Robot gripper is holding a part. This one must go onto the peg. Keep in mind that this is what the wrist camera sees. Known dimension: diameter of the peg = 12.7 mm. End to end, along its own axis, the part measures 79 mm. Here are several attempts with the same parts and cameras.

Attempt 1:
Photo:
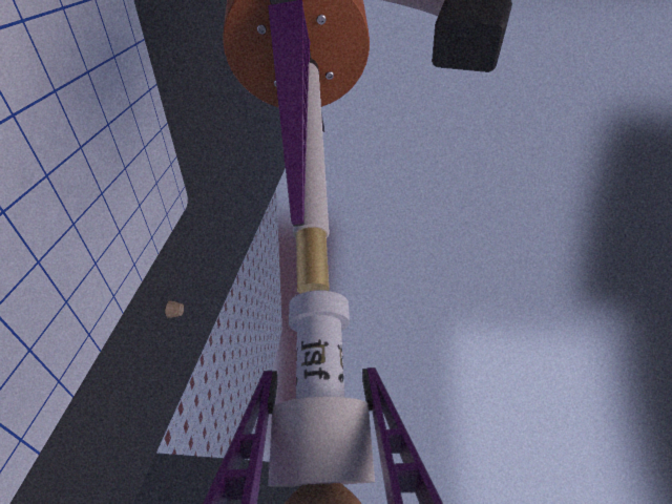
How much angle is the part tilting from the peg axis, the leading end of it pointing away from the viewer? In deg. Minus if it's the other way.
6

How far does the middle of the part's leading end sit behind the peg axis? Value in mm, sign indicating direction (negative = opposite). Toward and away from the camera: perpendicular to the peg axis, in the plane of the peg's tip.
-3
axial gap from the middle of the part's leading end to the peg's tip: 7 mm

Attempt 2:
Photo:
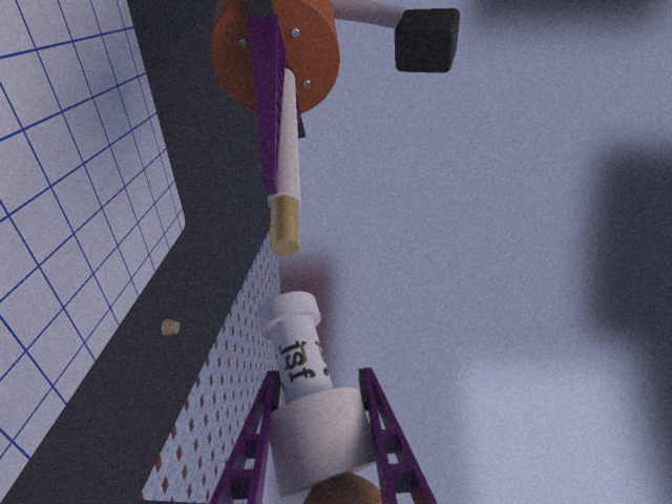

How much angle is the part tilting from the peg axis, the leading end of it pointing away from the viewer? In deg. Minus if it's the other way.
2

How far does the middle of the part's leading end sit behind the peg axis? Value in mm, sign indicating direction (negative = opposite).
-5
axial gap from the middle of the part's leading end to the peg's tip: 31 mm
